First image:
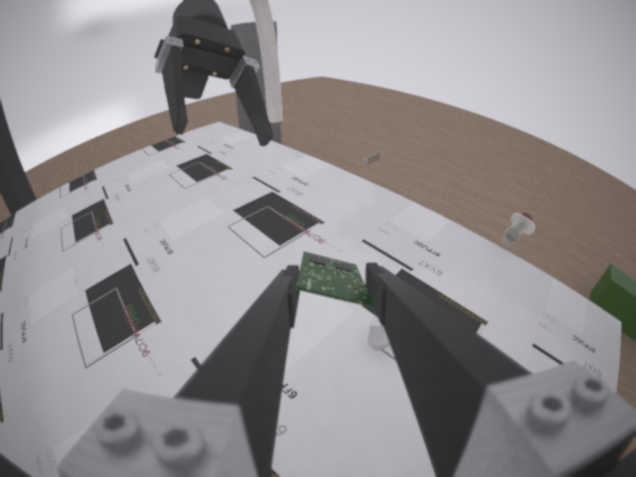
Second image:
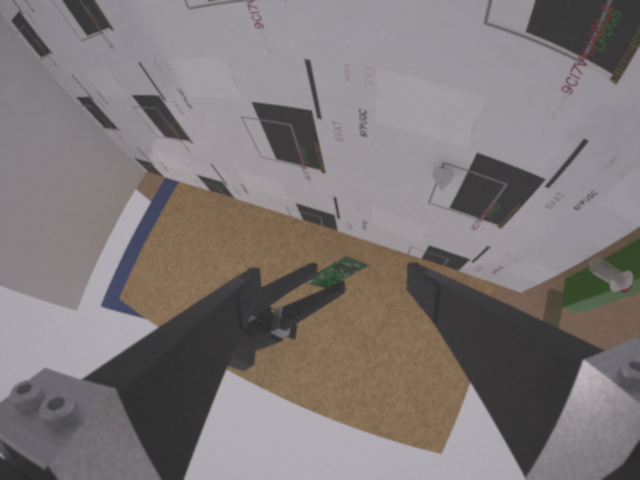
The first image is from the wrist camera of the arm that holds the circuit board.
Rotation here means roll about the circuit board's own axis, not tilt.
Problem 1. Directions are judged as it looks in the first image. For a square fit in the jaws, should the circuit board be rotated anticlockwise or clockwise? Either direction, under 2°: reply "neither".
anticlockwise
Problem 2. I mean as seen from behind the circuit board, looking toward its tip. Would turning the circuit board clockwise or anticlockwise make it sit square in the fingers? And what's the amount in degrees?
16° anticlockwise
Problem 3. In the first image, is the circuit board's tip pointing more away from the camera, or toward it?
away
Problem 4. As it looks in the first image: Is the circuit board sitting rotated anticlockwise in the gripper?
no
